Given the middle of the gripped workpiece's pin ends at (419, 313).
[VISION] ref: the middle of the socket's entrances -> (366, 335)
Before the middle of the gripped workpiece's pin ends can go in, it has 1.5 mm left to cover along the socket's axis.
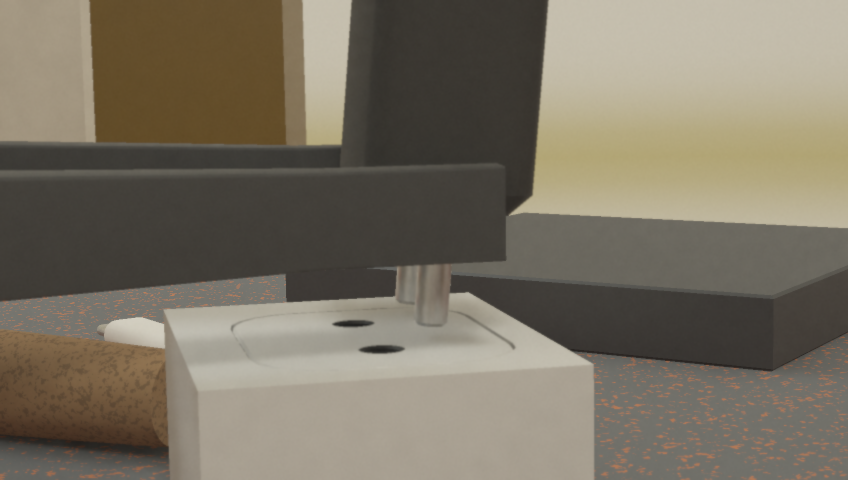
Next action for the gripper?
Tilt the gripped workpiece's upper end 5 degrees left, pivoting on its tip. Turn it 5 degrees counterclockwise, as seen from its upper end. Move the gripped workpiece 0.70 cm left and 0.77 cm closer to the camera. Then slide it straight in.
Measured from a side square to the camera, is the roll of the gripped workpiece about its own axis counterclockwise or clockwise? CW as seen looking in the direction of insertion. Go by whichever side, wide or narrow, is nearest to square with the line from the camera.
Counterclockwise
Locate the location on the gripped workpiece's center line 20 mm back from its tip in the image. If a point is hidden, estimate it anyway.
(430, 165)
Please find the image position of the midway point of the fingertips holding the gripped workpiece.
(468, 194)
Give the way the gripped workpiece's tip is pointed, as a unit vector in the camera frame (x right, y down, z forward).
[-0.07, 0.99, 0.10]
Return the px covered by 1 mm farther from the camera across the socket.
1.4
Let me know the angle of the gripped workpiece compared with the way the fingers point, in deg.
95
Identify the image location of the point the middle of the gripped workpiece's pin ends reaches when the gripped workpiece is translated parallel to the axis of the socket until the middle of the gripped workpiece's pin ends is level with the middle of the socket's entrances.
(420, 324)
